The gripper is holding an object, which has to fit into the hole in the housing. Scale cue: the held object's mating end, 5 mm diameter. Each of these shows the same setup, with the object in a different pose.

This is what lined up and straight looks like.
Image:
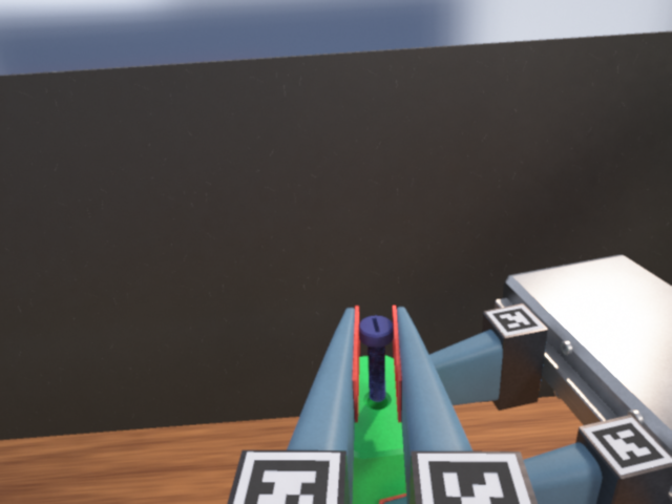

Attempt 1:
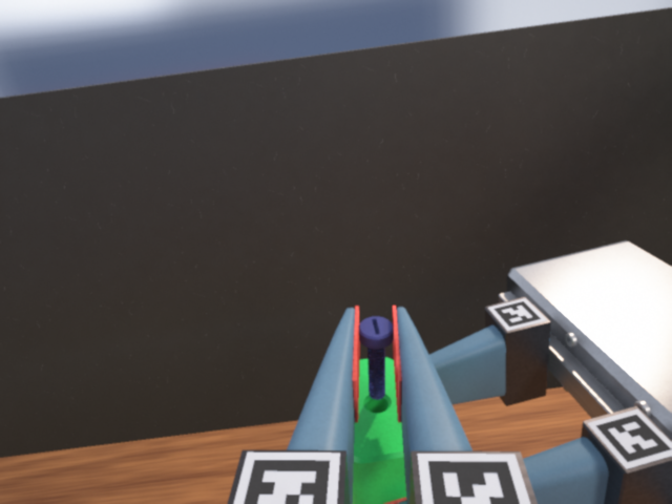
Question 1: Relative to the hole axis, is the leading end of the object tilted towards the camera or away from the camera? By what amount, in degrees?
3° away
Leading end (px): (377, 393)

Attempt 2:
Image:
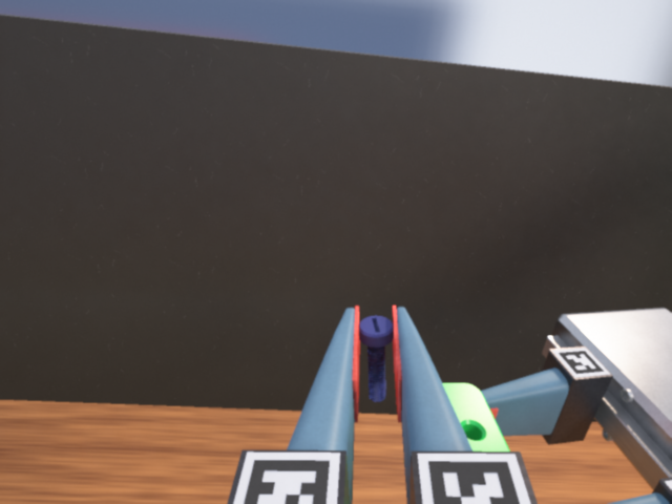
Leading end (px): (377, 396)

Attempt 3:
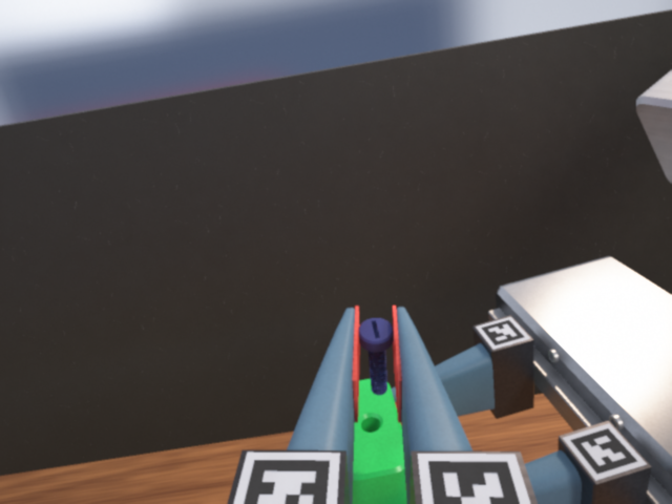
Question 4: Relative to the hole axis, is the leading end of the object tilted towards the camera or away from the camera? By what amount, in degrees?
10° away
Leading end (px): (379, 388)

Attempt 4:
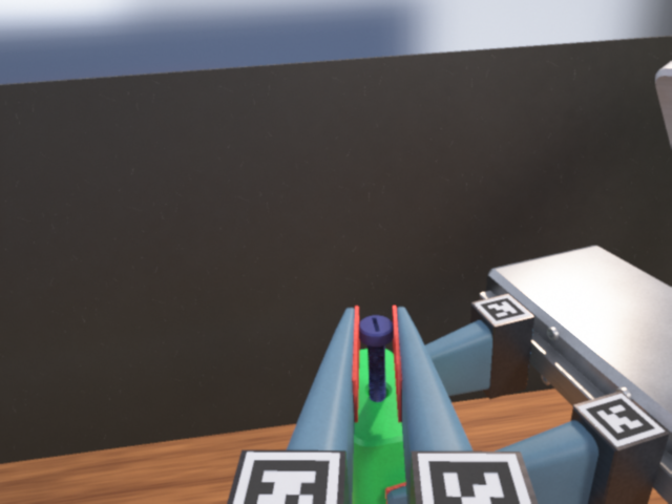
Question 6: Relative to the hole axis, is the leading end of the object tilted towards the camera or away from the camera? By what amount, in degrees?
0°
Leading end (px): (377, 396)

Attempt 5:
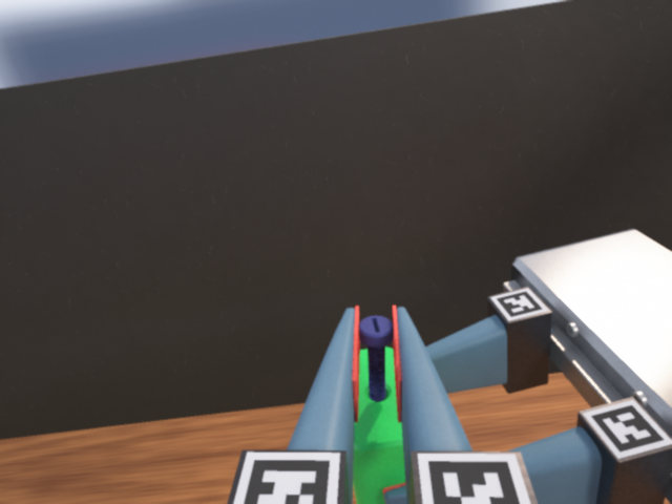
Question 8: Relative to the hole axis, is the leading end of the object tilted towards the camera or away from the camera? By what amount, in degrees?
2° towards
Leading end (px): (377, 396)

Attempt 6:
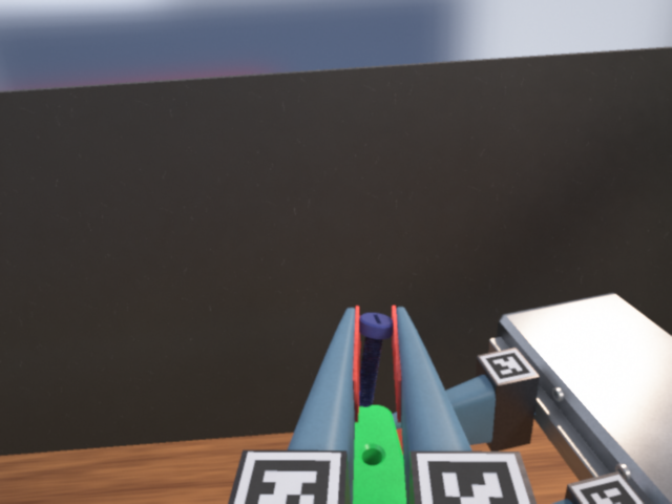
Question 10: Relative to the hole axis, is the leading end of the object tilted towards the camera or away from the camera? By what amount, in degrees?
14° towards
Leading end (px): (363, 402)

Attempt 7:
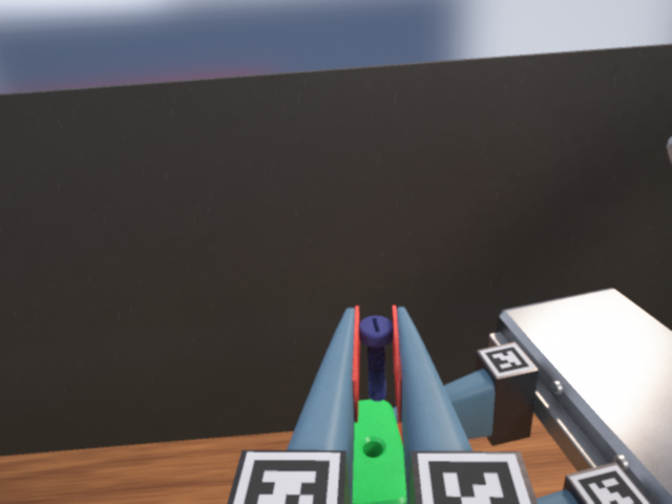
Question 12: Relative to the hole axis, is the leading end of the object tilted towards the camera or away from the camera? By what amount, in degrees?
0°
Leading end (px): (377, 396)
